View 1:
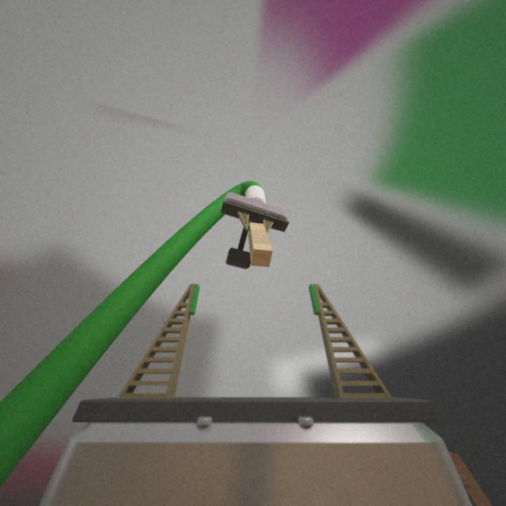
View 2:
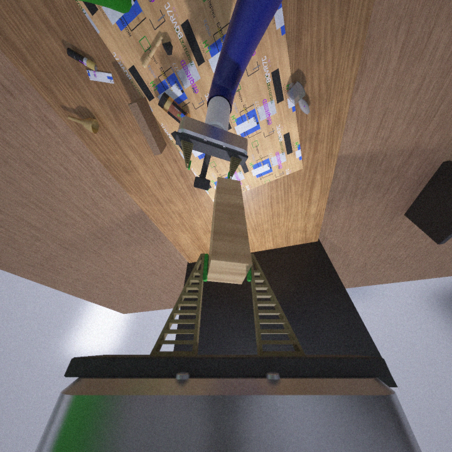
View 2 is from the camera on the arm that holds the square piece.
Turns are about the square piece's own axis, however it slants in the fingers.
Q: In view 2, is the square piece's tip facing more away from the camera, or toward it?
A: away
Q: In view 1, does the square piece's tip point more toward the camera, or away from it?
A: toward
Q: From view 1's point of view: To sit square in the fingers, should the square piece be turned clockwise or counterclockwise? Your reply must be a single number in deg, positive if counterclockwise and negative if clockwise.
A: -11
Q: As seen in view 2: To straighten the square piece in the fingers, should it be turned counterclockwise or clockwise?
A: counterclockwise
